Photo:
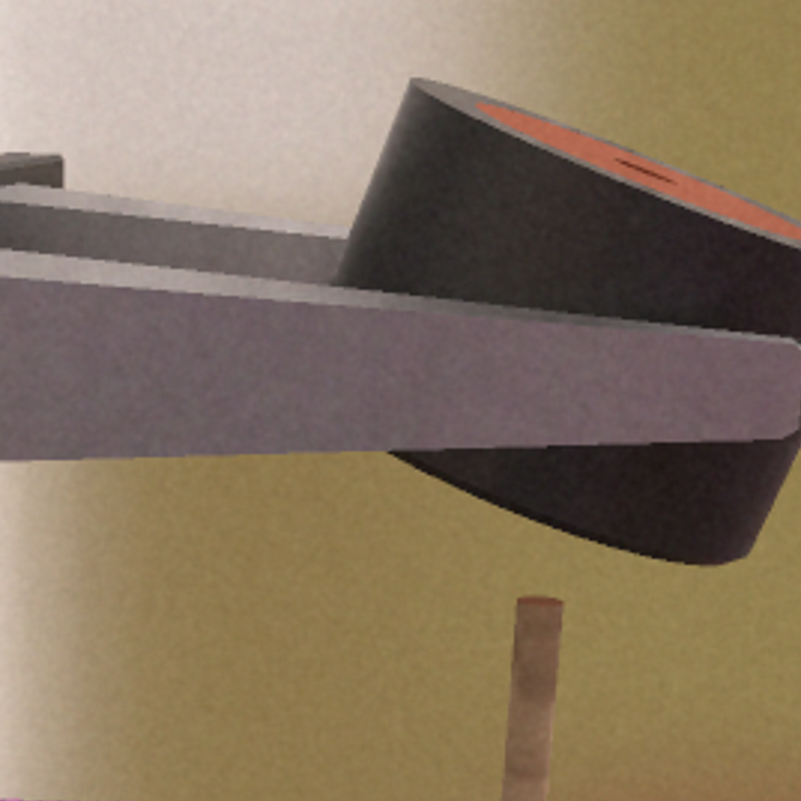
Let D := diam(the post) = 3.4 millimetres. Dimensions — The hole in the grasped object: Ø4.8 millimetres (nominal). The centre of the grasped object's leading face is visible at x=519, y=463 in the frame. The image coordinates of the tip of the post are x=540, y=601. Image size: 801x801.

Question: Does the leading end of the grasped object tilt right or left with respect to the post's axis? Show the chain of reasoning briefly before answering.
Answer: Leading end at x=519, y=463
20 mm back along its center line: x=634, y=199
If it were straight, that would be at x=541, y=178
The difference has a component of 94.1 px right
At about 14.58 px/mm, that's 94.1 / 14.58 = 6.5 mm
Its tail end leans asin(6.5 / 20) = 19° that way, so its leading end points left
=> left

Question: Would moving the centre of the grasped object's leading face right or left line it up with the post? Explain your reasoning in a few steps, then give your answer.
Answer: Leading end at x=519, y=463, post at x=540, y=601
Gap along the axis ≈ 10.2 mm
Pushed straight on, it lands at x=509, y=600
Its miss has a component of 30.7 px left
Scale that way ≈ 13.76 px/mm
Offset = 30.7 / 13.76 = 2.2 mm
=> right

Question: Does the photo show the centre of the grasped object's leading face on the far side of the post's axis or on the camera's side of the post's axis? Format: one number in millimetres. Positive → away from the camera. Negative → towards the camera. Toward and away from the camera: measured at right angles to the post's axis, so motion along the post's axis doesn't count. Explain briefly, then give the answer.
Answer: Leading end at x=519, y=463, post at x=540, y=601
Gap along the axis ≈ 10.2 mm
Pushed straight on, it lands at x=509, y=600
Its miss has a component of 1.8 px towards the camera
Scale that way ≈ 2.96 px/mm
Offset = 1.8 / 2.96 = 0.6 mm
=> -0.6

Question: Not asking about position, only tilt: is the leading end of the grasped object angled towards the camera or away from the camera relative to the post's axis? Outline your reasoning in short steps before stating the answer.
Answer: If it were straight, the grasped object would be seen about 81° from end-on
It's seen about 79° from end-on
Its tail end leans 81 - 79 = 2° towards the camera, so its leading end points away from the camera
=> away
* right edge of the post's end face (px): x=563, y=602
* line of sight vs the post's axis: 77°
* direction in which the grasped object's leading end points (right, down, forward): [-0.34, 0.87, 0.35]
